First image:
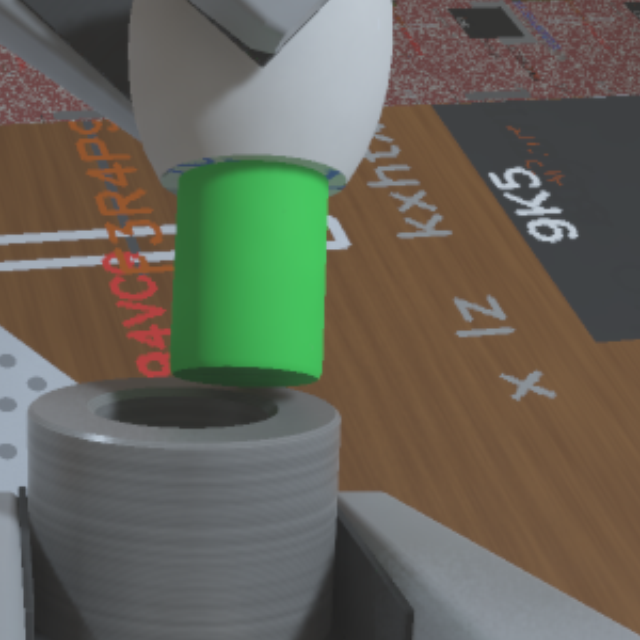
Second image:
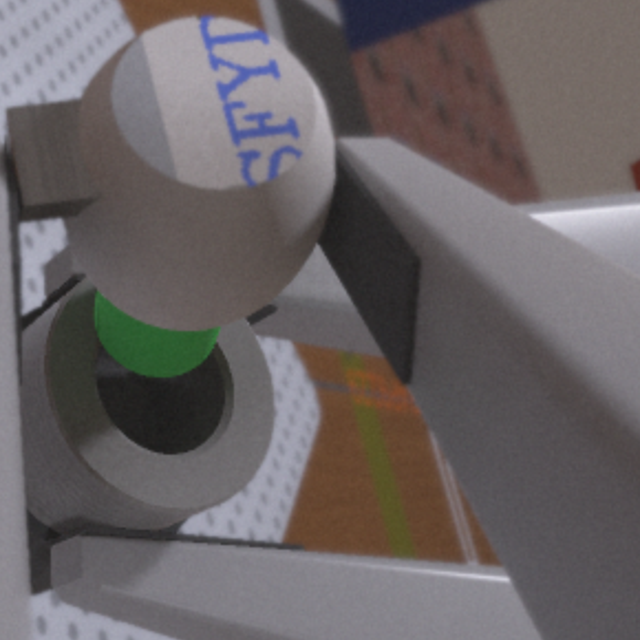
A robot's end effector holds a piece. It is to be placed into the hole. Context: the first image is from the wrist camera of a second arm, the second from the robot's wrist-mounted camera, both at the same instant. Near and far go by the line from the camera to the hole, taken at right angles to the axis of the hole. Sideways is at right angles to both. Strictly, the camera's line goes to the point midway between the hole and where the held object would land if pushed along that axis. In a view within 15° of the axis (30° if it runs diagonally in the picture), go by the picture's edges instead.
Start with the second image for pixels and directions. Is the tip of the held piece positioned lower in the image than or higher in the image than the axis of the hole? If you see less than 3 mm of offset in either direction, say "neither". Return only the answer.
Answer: higher

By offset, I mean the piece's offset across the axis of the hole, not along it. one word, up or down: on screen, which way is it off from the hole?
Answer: up

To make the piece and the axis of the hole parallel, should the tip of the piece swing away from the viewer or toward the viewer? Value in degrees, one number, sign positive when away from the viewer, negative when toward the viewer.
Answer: -13

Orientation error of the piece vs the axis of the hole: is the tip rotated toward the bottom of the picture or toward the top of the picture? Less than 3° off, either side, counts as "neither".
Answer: down

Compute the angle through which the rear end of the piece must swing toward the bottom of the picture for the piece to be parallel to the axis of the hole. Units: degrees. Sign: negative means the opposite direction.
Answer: 14
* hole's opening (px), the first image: (181, 406)
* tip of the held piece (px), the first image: (244, 377)
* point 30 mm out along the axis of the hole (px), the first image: (189, 33)
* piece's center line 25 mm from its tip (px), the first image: (256, 91)
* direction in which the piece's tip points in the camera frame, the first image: [-0.07, 0.99, -0.13]
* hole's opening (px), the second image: (163, 380)
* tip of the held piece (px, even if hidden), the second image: (155, 319)
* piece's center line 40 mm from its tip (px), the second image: (209, 114)
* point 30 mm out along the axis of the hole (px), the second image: (320, 281)
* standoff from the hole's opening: 2.1 mm
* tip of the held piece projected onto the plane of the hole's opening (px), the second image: (146, 325)
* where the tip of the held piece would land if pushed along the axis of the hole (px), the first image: (243, 401)

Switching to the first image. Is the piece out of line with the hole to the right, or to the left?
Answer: right

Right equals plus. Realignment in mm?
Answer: -5.1 mm
